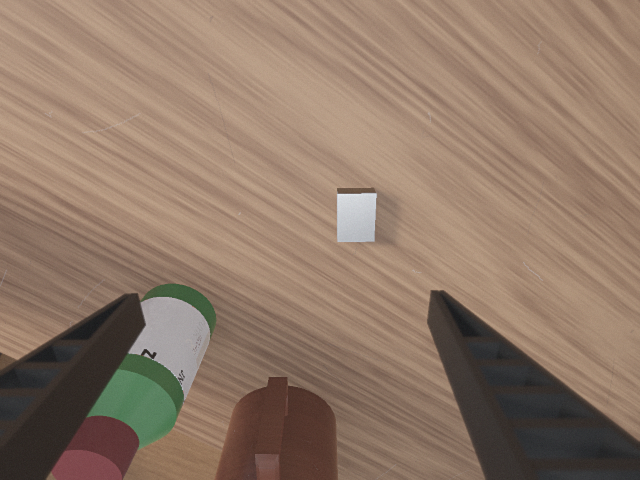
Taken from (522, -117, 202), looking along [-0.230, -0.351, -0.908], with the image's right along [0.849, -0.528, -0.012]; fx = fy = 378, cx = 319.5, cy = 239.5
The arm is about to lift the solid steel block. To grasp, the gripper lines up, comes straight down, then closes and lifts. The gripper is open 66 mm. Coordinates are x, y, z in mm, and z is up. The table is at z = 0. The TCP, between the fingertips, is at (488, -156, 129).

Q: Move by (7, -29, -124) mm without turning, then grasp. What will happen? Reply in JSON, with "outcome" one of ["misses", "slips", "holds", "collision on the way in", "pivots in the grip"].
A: {"outcome": "holds"}

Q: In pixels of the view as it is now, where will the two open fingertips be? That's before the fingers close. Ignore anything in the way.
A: (287, 209) and (407, 208)

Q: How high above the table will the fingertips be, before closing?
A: 5 mm
